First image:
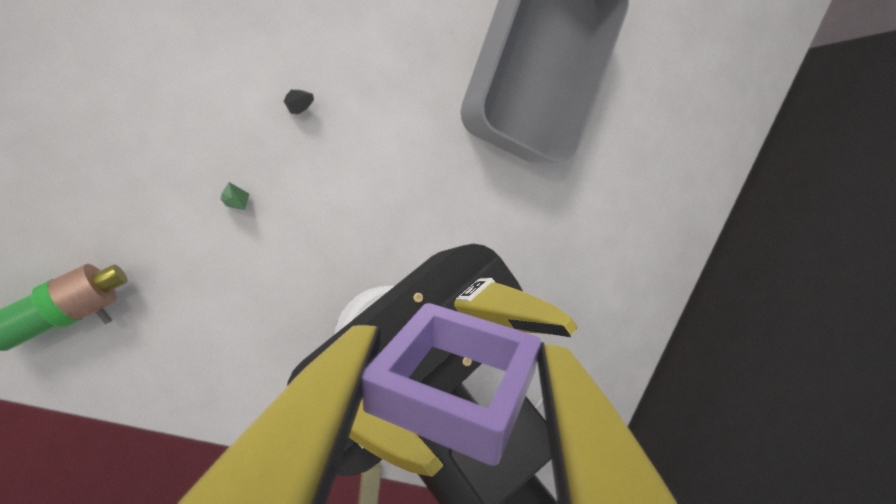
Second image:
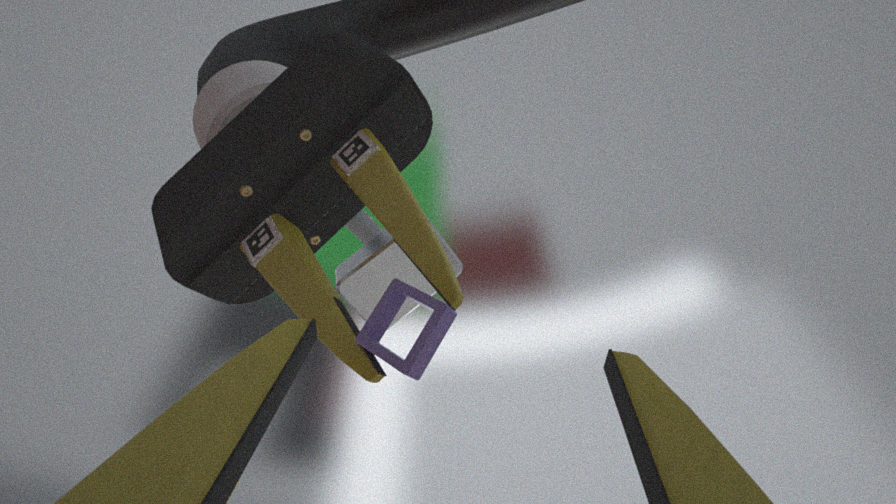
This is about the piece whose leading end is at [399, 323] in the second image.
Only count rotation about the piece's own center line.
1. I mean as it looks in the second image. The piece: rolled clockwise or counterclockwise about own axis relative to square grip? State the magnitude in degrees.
counterclockwise, 19°

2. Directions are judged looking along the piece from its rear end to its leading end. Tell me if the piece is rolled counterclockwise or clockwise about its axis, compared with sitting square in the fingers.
clockwise

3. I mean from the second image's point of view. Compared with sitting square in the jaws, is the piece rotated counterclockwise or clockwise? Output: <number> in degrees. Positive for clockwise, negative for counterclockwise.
-19
